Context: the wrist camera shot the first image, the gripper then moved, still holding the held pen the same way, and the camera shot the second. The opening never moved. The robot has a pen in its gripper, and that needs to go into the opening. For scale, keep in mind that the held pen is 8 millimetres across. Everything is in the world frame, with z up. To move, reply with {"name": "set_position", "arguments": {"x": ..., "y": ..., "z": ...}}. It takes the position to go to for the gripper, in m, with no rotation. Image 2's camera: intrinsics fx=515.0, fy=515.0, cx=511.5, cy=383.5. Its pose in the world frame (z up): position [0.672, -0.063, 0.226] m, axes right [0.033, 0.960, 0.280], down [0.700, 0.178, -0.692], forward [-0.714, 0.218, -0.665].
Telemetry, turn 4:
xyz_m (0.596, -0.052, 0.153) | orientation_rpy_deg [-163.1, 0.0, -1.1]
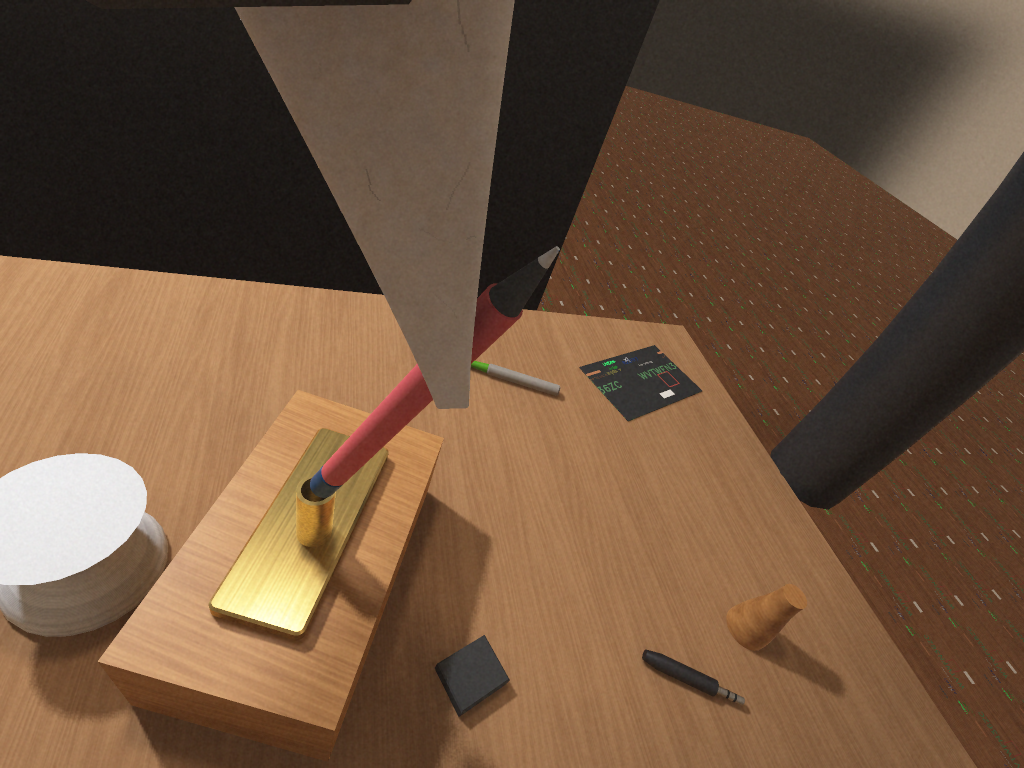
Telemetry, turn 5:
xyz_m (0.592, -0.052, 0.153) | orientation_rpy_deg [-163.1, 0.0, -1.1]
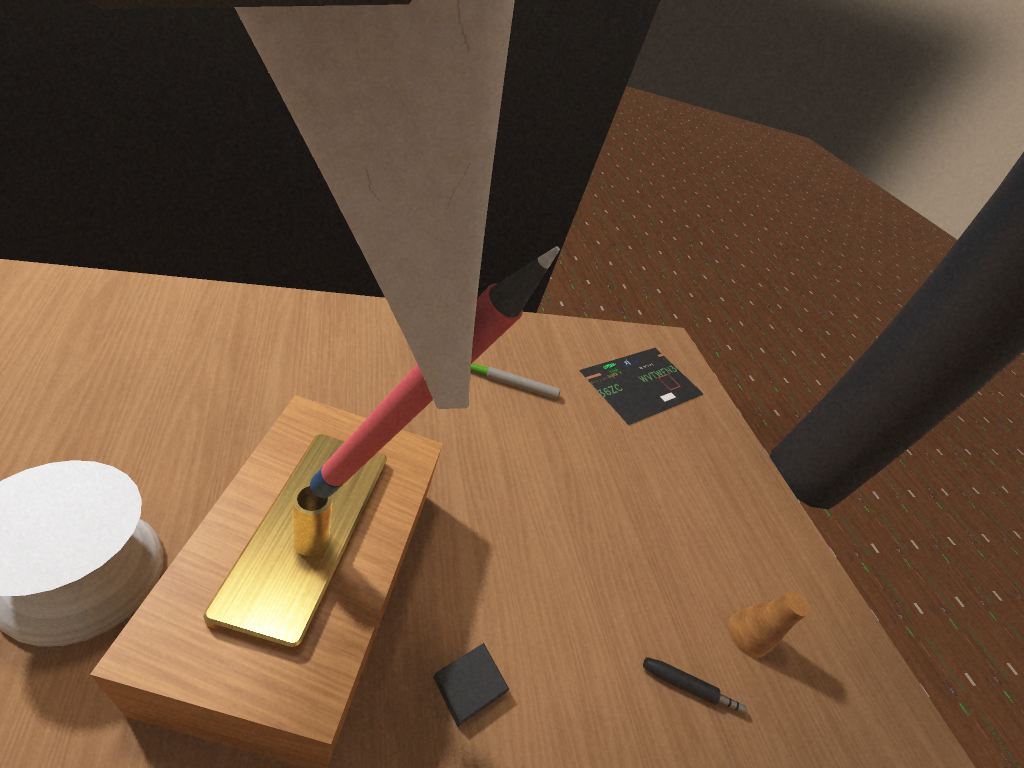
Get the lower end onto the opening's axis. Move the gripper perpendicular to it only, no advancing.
{"name": "set_position", "arguments": {"x": 0.592, "y": -0.055, "z": 0.153}}

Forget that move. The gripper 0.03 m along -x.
{"name": "set_position", "arguments": {"x": 0.562, "y": -0.052, "z": 0.153}}

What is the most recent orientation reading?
[-163.1, 0.0, -1.1]
